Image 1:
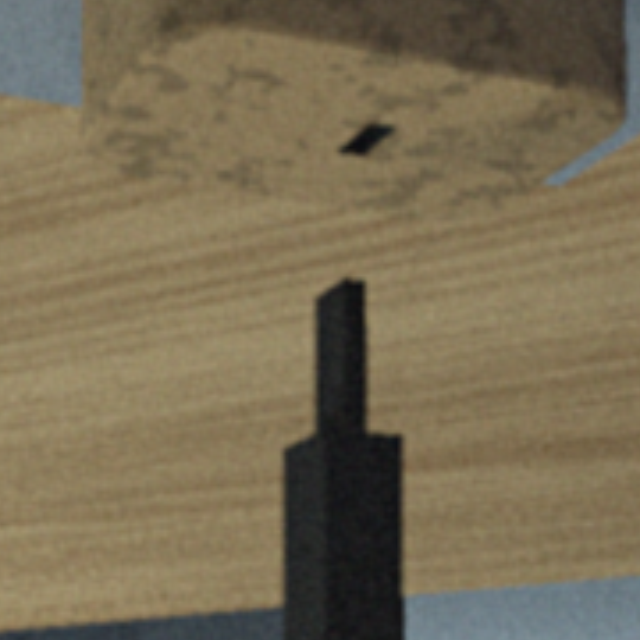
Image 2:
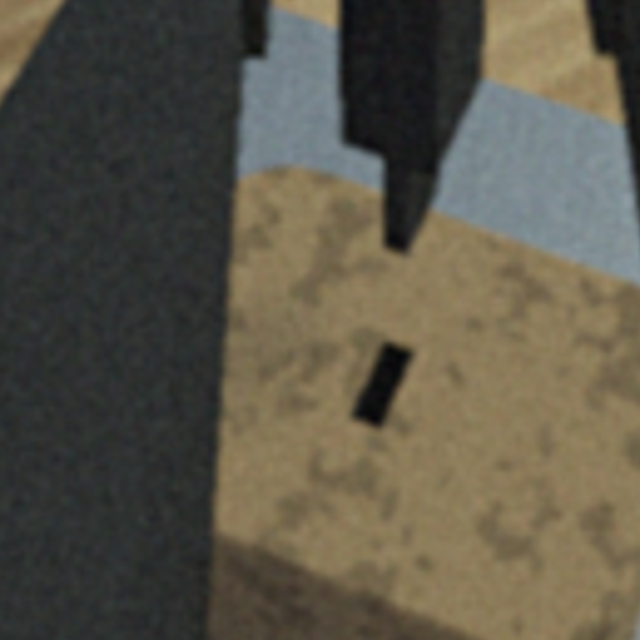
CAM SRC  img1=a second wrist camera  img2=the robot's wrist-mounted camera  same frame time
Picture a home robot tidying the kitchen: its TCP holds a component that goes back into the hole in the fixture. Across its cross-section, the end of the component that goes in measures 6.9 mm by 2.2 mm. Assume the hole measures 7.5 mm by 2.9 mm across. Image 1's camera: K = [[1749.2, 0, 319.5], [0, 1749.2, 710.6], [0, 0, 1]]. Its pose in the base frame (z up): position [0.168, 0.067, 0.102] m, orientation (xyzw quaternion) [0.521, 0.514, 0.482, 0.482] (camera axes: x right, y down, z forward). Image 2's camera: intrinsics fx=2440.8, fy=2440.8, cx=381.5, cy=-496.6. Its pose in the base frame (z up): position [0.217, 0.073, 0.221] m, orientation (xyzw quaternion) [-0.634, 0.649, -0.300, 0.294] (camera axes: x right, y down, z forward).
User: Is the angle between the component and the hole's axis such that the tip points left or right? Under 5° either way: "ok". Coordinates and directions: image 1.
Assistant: ok
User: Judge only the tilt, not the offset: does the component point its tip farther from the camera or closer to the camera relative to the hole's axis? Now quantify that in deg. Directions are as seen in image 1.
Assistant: 0°
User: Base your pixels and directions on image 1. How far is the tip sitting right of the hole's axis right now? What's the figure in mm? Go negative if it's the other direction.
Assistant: -2.6
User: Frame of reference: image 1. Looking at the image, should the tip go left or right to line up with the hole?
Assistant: right
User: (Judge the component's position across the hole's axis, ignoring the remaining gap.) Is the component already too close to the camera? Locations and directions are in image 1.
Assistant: No
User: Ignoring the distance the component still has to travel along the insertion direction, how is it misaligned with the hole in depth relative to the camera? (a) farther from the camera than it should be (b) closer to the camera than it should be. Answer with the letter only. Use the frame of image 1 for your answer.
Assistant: a
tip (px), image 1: (340, 289)
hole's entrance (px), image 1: (366, 139)
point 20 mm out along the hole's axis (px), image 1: (368, 360)
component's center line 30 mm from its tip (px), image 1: (342, 608)
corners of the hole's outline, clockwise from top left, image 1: (335, 152), (370, 121), (399, 126), (363, 157)
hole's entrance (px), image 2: (382, 383)
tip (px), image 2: (411, 219)
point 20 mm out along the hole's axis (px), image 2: (382, 242)
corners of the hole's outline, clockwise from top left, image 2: (384, 338), (416, 350), (381, 430), (348, 417)
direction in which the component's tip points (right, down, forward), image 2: [0.00, 0.76, 0.65]
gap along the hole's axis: 11.1 mm
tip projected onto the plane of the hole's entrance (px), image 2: (410, 296)
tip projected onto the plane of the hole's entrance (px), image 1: (339, 173)
